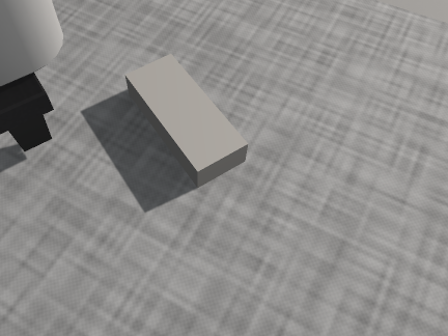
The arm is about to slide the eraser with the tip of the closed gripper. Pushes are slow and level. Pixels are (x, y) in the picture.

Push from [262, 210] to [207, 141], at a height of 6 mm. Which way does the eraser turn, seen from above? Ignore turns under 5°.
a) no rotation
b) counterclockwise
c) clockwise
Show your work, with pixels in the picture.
In the picture, it goes mostly up.
The center of mass is at [183, 116].
The push's line passes through the center of mass.
Pushing up, through the center of mass, slides it with almost no turn.
Answer: a
